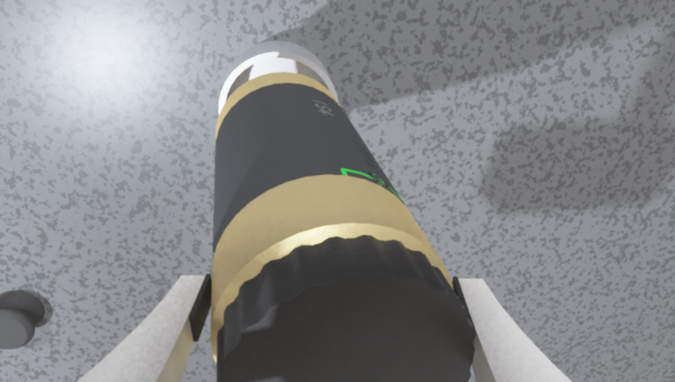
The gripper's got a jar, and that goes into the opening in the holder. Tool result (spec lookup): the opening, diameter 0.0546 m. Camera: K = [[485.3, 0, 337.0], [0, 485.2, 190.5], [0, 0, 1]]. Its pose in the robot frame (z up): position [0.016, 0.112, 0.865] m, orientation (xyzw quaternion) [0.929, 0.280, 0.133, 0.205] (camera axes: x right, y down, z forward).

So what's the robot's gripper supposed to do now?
Swing the jar's tail end 4° to the left, pivoting on its leading end. Move the jar 5.9 mm further from the camera. Then push it straight in.

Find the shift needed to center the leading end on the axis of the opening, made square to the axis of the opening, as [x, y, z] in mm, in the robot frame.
[3.5, -4.8, 0.0]

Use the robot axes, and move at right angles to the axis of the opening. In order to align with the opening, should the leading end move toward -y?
Yes

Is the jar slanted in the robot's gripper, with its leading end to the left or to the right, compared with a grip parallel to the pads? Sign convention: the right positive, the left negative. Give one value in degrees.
-13

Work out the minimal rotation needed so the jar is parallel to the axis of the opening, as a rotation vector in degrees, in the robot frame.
[1, -4, 0]
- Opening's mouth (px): (280, 112)
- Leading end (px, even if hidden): (282, 134)
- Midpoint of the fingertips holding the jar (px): (331, 286)
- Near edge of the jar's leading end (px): (277, 75)
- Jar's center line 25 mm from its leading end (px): (289, 159)
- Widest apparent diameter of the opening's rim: 109 px
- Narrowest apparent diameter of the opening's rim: 104 px
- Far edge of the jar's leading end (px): (286, 186)
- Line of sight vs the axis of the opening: 18°
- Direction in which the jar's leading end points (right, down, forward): [-0.21, -0.47, 0.86]
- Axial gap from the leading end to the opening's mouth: 46.8 mm
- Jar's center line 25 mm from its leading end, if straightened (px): (284, 158)
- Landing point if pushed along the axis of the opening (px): (279, 101)
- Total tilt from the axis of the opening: 5°
